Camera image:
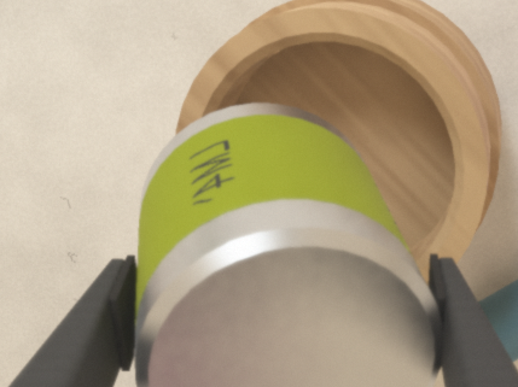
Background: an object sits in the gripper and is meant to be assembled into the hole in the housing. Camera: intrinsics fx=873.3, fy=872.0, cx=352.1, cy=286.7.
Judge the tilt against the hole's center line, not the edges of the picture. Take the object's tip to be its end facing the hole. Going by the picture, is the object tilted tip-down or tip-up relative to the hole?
tip-up
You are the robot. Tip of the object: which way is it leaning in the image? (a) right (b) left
b
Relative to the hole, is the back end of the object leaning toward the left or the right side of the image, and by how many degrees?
Toward the right side, 21 degrees
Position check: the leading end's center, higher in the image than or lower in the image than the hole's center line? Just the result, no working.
lower
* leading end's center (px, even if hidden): (259, 211)
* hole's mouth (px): (326, 174)
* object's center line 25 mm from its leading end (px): (272, 272)
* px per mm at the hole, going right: 4.5
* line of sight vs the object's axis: 27°
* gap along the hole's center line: 14 mm
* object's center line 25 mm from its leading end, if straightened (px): (220, 250)
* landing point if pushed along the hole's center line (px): (276, 193)
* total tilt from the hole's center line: 23°
